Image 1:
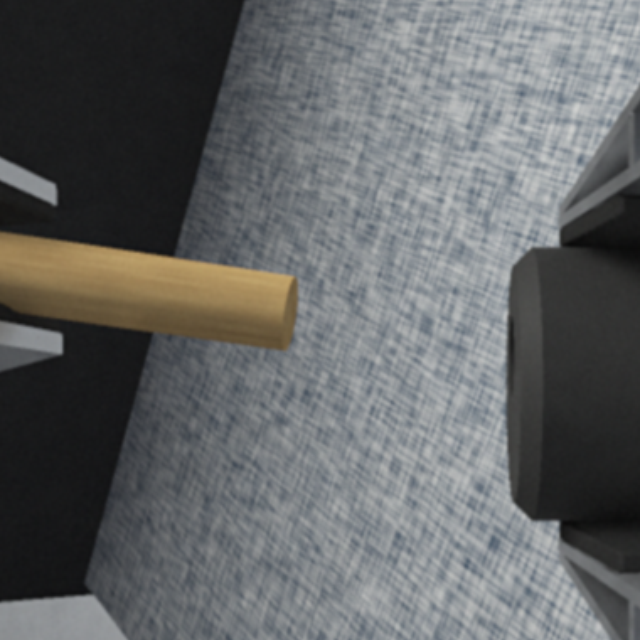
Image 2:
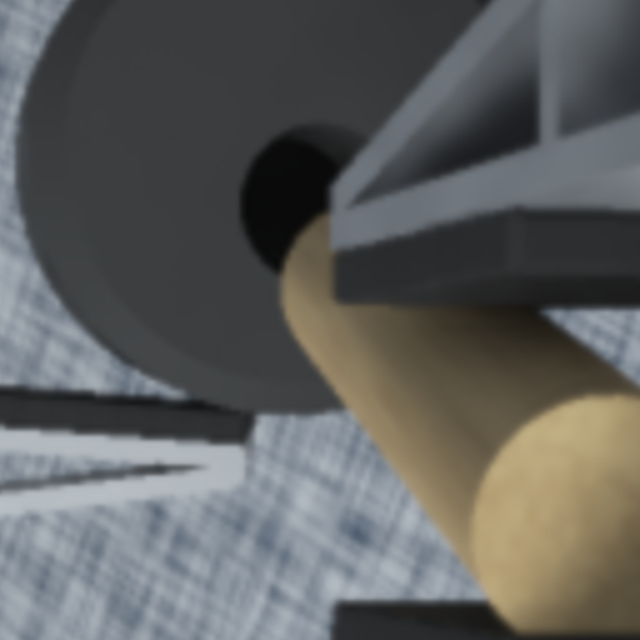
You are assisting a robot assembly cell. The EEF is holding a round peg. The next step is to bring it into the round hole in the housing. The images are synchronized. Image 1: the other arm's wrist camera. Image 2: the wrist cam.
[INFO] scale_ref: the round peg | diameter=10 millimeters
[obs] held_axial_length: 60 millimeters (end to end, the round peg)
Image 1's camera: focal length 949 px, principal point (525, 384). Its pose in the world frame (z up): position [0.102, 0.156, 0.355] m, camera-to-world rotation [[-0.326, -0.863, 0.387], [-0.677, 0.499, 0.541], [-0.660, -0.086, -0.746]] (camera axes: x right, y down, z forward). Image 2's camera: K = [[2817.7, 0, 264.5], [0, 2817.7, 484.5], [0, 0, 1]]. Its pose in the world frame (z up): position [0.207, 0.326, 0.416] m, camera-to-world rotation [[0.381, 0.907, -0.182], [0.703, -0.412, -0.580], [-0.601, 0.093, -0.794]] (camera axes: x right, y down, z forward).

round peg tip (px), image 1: (290, 313)
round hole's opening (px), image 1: (511, 356)
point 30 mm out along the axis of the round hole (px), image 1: (287, 356)
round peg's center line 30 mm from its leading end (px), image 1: (57, 279)
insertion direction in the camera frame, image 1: [1.00, 0.00, 0.08]
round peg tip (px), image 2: (367, 288)
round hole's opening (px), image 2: (321, 205)
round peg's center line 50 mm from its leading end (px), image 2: (547, 470)
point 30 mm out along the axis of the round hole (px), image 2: (398, 192)
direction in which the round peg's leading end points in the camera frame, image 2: [-0.11, -0.21, 0.97]
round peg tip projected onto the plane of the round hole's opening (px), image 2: (296, 286)
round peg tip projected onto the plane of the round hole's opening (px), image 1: (512, 315)

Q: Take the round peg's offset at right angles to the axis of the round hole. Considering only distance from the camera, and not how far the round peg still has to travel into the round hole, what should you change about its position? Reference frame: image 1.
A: Move it farther from the camera

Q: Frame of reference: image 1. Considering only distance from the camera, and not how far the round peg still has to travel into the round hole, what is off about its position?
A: It is too close to the camera

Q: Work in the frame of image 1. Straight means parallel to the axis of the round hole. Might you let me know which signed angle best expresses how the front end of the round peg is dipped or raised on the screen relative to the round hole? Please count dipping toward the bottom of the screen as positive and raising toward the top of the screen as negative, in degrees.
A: +8°

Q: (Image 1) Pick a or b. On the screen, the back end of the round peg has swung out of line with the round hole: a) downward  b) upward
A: b

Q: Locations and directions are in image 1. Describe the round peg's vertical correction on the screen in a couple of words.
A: Move it down

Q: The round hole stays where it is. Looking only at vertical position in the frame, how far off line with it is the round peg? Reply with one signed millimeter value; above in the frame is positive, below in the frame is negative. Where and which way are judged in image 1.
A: +6 mm
